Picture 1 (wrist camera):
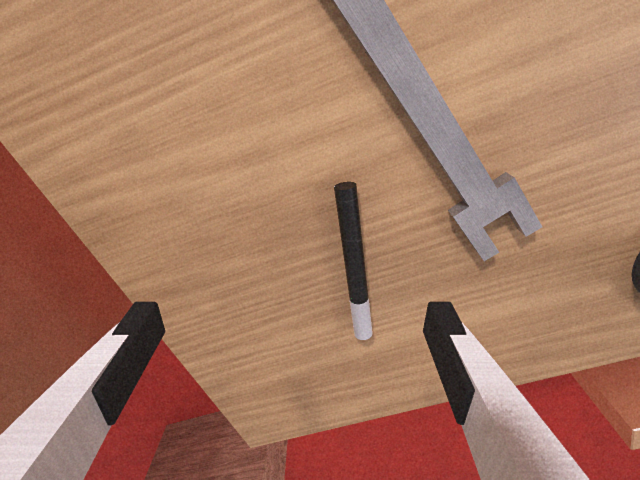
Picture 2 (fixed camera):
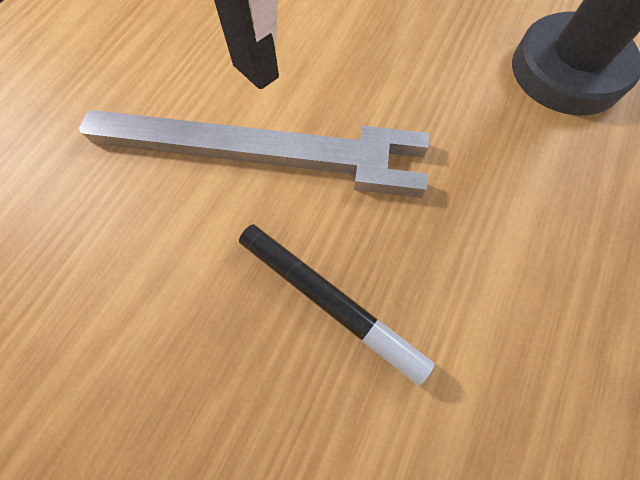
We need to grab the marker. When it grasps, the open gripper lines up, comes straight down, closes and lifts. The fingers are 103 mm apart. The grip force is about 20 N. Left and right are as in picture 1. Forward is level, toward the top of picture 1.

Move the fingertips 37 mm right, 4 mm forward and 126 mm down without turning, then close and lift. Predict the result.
It's held firmly, and lifts cleanly.
